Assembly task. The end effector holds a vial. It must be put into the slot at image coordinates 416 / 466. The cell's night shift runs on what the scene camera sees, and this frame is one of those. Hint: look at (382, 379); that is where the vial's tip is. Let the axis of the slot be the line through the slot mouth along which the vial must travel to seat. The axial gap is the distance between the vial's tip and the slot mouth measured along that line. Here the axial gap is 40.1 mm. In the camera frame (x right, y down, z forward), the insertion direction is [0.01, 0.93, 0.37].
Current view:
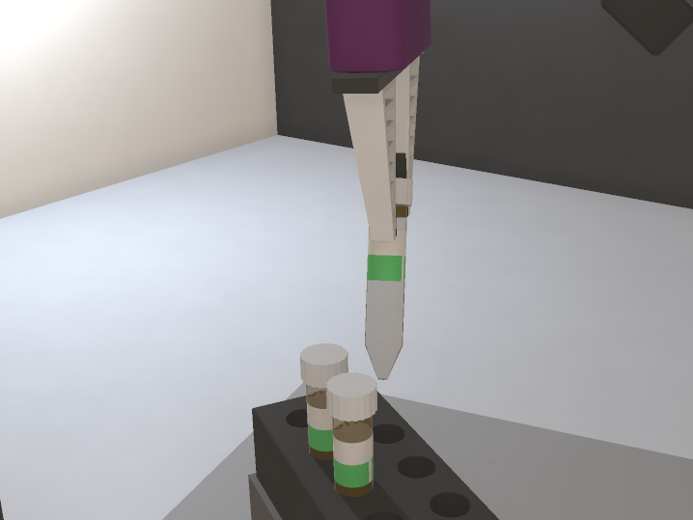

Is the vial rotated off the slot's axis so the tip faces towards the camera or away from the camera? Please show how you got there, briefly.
If it were straight, the vial would be seen about 61° from end-on
It's seen about 83° from end-on
Its top leans 83 - 61 = 22° away from the camera, so its tip points towards the camera
Answer: Towards
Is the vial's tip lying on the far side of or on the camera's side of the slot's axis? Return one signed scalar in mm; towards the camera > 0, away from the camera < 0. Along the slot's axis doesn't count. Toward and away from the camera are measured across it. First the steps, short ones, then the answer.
Tip at (382, 379), slot at (416, 466)
Gap along the axis ≈ 40.1 mm
Pushed straight in, it lands at (383, 452)
Its miss has a component of 14.8 px away from the camera
Scale that way ≈ 1.18 px/mm
Offset = 14.8 / 1.18 = 12.5 mm
Answer: -12.5
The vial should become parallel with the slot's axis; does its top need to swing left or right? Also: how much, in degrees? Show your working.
Tip at (382, 379)
50 mm back along its center line: (386, 273)
If it were straight, that would be at (381, 281)
The difference has a component of 3.8 px right
At about 2.17 px/mm, that's 3.8 / 2.17 = 1.8 mm
Its top leans asin(1.8 / 50) = 2° that way, so its tip points left
Answer: 2° left
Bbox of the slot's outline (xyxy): [397, 455, 435, 478]
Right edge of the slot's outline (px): (436, 466)
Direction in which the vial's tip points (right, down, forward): [-0.03, 1.00, -0.01]
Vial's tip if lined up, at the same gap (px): (416, 392)
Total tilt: 22°
